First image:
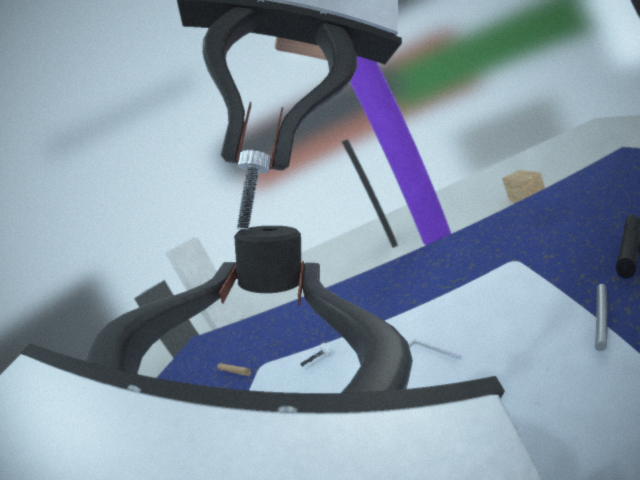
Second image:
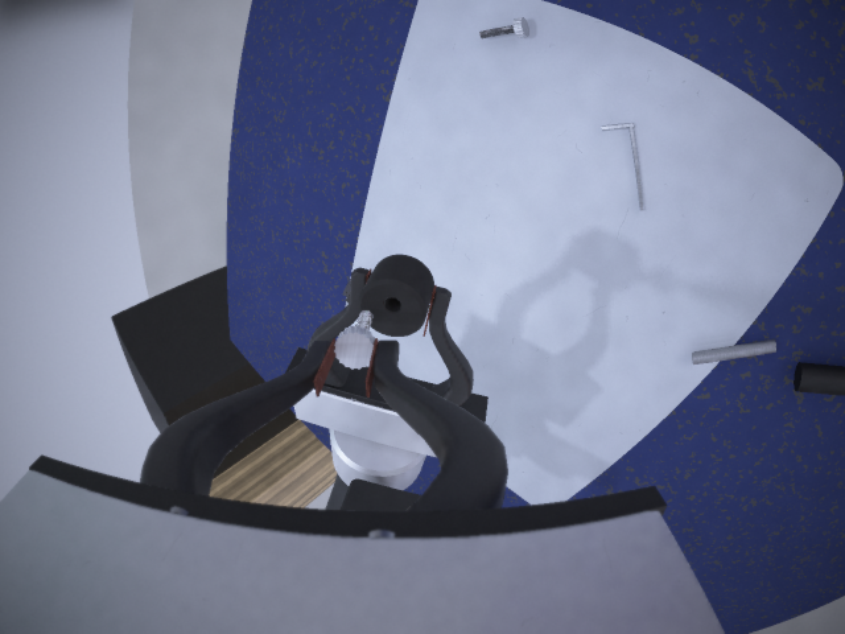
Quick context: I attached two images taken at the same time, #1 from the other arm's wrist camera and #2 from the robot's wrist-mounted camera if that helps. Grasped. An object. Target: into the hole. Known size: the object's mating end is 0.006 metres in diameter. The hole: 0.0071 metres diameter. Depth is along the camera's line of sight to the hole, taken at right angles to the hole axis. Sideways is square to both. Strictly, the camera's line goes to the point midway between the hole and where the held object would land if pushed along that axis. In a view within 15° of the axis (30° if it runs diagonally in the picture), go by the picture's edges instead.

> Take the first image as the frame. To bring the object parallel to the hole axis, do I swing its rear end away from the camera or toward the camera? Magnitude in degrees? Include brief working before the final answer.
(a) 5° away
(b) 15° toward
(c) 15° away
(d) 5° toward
If it were straight, the object would be seen about 79° from end-on
It's seen about 94° from end-on
Its rear end leans 94 - 79 = 15° away from the camera, so its tip points toward the camera
So: b
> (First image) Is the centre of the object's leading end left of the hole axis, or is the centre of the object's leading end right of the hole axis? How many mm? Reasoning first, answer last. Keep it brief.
Tip at (242, 229), hole at (269, 229)
Gap along the axis ≈ 1.4 mm
Pushed straight in, it lands at (242, 232)
Its miss has a component of 26.6 px left
Scale that way ≈ 2.26 px/mm
Offset = 26.6 / 2.26 = 11.8 mm
So: left, 11.8 mm
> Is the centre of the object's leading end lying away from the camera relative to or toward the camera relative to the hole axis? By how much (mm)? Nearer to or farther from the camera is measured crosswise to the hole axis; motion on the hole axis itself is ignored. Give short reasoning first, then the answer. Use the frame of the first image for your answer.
The first image: tip at (242, 229), hole at (269, 229)
The second image: tip at (366, 316), hole at (392, 305)
Let g be the gap along the axis, d the offset away from the first image's camera, and s the offset to the right in the first image
s ≈ -11.8 mm
In the first image it looks 0.2 mm out along the axis: 0.98 g + 0.19 d + 0.01 s = 0.2
In the second image it looks 8.6 mm out along the axis: 0.61 g - 0.73 d - 0.32 s = 8.6
Solving: g = 1.4 mm, d = -5.5 mm
So: toward, 5.5 mm
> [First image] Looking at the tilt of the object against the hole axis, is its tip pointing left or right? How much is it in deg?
left, 11°
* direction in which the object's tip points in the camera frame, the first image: [-0.13, 0.99, -0.07]
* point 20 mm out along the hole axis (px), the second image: (379, 335)
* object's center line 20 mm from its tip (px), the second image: (359, 335)
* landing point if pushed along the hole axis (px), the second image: (366, 314)
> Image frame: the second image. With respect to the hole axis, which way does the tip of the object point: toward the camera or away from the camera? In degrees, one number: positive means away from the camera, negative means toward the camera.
18
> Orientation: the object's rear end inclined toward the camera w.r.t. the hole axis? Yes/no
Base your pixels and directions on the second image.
yes
